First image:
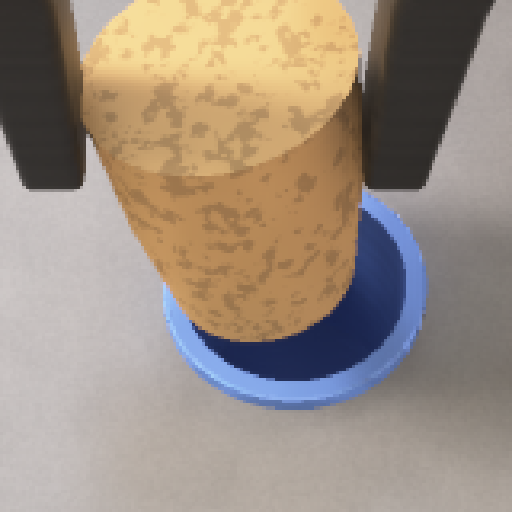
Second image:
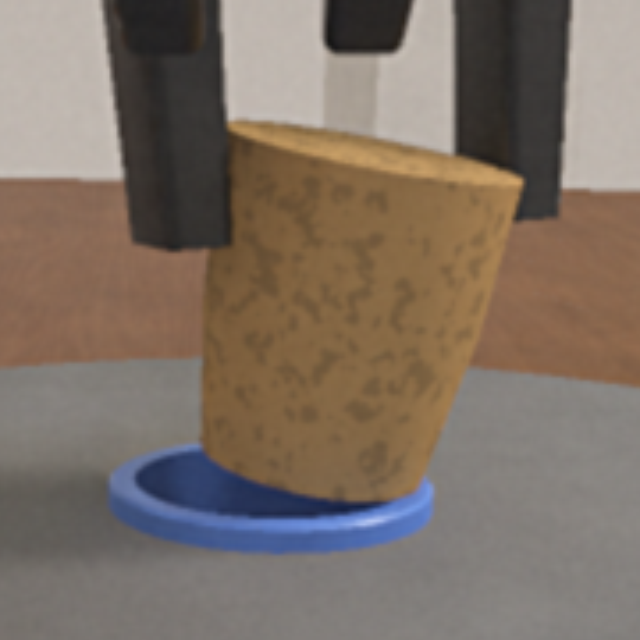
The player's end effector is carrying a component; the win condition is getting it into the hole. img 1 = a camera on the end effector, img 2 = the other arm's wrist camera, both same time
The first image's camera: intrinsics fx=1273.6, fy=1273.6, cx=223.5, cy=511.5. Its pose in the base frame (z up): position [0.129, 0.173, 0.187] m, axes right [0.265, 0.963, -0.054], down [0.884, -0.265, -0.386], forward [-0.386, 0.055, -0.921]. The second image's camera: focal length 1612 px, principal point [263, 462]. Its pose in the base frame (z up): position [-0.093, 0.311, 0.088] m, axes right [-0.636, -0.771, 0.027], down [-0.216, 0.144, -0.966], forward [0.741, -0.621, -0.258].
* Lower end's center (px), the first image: [262, 266]
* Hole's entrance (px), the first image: [294, 282]
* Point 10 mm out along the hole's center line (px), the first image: [293, 239]
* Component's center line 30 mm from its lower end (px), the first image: [222, 97]
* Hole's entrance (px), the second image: [270, 479]
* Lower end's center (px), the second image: [310, 460]
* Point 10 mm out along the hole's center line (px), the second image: [273, 391]
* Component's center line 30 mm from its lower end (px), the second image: [364, 192]
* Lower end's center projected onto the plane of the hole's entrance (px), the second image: [309, 479]
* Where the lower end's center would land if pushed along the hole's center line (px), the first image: [262, 275]
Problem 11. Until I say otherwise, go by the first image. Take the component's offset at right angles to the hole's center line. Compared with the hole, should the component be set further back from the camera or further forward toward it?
Further forward
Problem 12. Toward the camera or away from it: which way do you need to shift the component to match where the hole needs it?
Toward
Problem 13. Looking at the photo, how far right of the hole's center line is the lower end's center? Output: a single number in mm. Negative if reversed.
-4.2
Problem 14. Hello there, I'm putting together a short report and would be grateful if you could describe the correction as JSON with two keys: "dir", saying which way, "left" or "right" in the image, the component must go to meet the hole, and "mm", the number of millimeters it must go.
{"dir": "right", "mm": 4.2}
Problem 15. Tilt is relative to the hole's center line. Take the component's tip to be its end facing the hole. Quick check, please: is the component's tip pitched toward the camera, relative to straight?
Yes
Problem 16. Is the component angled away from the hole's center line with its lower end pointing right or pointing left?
Right
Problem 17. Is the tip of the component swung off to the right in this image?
Yes.
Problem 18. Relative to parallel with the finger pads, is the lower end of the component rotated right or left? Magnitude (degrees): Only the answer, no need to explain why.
Right, 10°
